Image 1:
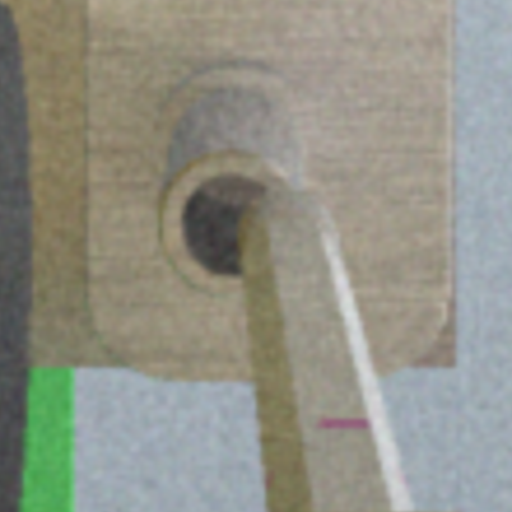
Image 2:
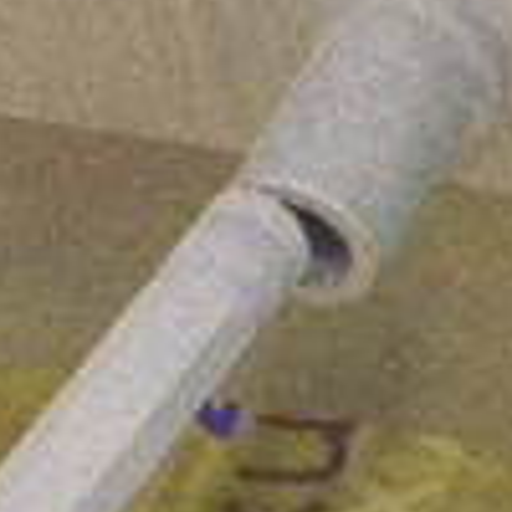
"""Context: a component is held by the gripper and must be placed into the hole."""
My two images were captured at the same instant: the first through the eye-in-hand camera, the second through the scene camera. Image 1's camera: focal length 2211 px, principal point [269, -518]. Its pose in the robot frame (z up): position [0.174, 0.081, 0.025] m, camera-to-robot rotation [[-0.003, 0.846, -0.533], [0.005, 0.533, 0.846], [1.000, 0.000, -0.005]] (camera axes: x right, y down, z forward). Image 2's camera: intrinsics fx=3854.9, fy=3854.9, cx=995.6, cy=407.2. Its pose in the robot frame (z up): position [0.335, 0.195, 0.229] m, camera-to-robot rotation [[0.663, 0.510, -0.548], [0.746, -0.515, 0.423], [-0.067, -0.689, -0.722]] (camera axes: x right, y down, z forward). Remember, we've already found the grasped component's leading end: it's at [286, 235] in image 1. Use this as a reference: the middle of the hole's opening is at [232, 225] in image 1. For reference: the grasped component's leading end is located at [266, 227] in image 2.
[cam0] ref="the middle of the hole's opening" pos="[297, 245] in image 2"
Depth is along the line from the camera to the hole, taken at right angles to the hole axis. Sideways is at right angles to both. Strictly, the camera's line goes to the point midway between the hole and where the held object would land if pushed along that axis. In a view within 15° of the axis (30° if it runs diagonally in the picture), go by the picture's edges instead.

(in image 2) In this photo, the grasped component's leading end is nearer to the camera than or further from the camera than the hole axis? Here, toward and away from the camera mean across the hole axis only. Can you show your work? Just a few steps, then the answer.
Image 2: leading end at [266, 227], hole at [297, 245]
Image 1: leading end at [286, 235], hole at [232, 225]
Let g be the gap along the axis, d the offset away from image 2's camera, and s the offset to the right in image 2
s ≈ -2.8 mm
In image 2 it looks -0.1 mm out along the axis: 0.79 g + 0.62 d = -0.1
In image 1 it looks 5.0 mm across the axis (right is positive): -0.88 d - 0.47 s = 5.0
Solving: g = 3.2 mm, d = -4.2 mm
Answer: nearer
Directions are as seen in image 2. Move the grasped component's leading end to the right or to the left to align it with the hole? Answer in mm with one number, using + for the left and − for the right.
-2.8
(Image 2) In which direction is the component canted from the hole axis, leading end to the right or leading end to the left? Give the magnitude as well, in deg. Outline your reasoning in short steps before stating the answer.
Leading end at [266, 227]
30 mm back along its center line: [63, 484]
If it were straight, that would be at [101, 505]
The difference has a component of 43.3 px to the left
At about 13.96 px/mm, that's 43.3 / 13.96 = 3.1 mm
Its tail end leans asin(3.1 / 30) = 6° that way, so its leading end points to the right
Answer: right, 6°
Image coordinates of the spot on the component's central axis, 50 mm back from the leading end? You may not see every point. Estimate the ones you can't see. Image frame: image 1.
[321, 416]
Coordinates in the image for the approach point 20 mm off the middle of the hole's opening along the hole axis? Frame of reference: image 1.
[226, 306]
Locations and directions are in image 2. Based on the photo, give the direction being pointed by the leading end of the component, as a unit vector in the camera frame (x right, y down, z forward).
[0.37, -0.66, 0.66]
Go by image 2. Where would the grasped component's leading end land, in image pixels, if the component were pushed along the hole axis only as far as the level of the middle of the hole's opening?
[282, 199]
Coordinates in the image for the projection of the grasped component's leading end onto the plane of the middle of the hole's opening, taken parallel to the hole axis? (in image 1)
[286, 224]
